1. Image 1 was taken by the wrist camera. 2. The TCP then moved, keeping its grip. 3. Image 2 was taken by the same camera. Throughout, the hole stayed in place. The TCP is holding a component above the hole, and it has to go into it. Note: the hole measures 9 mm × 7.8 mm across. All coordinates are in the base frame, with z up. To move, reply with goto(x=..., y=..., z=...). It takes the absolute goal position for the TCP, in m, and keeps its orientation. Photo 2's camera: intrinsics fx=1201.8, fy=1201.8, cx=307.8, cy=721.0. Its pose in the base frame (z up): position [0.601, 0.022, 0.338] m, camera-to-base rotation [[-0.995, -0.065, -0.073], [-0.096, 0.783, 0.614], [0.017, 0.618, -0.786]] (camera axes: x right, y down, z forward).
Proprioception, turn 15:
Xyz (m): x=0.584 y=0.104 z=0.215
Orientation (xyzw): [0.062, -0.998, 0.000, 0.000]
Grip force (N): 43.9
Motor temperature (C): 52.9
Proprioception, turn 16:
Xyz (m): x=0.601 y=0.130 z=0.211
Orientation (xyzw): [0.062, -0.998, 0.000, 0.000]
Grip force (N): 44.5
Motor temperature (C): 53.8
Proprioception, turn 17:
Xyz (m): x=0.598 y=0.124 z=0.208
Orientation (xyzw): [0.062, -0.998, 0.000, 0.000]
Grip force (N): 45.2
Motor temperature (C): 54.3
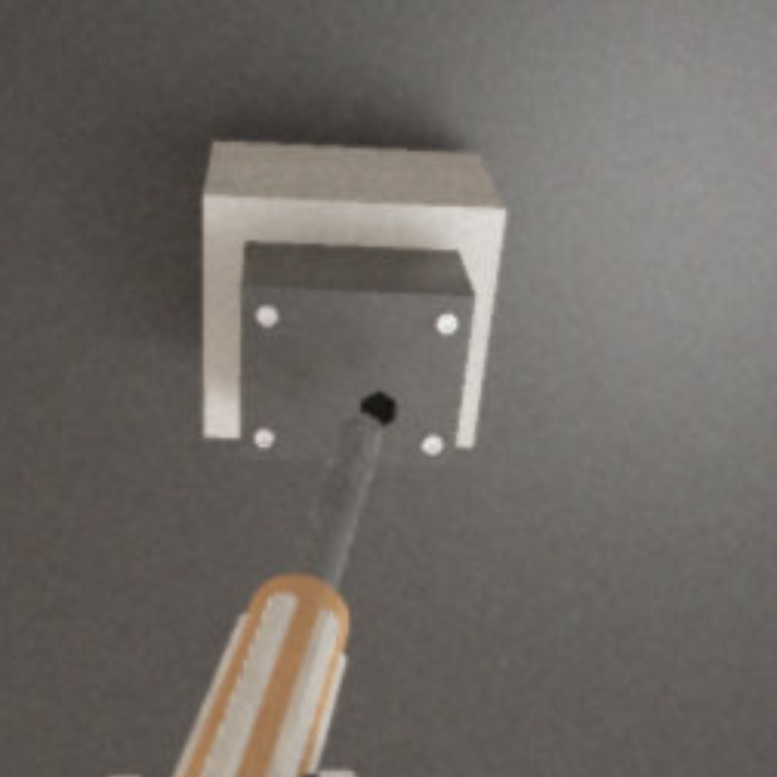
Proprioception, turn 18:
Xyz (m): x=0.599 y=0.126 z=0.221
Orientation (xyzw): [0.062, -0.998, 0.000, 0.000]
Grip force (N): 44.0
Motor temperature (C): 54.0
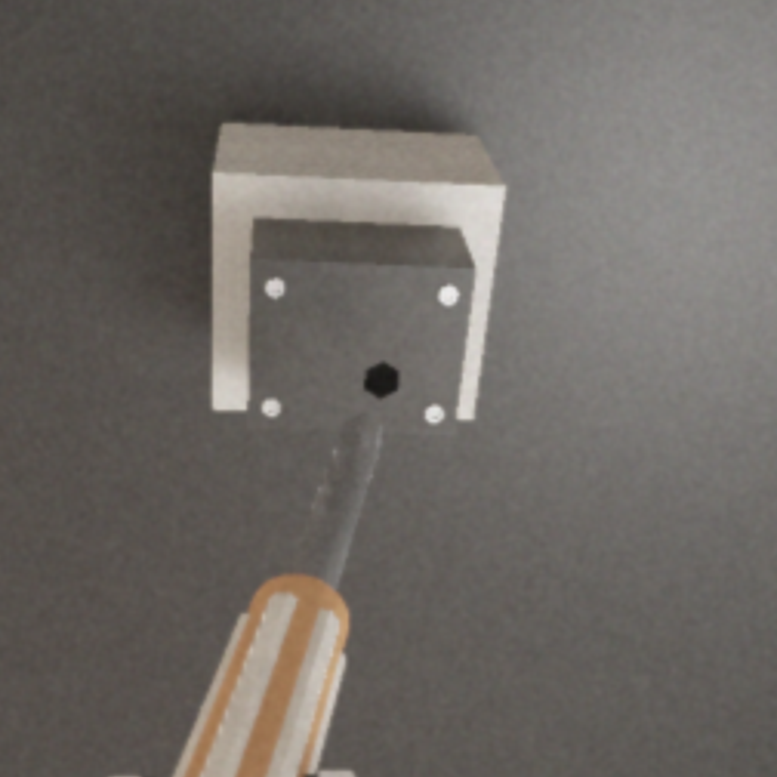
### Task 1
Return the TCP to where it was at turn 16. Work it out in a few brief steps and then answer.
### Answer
Now at x=0.599 y=0.126 z=0.221
Move by x=0.002 y=0.004 z=-0.010
x: 0.599 + 0.002 = 0.601
y: 0.126 + 0.004 = 0.130
z: 0.221 - 0.010 = 0.211
Answer: goto(x=0.601, y=0.130, z=0.211)

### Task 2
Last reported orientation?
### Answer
[0.062, -0.998, 0.000, 0.000]

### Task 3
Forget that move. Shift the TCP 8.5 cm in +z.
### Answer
goto(x=0.599, y=0.126, z=0.306)
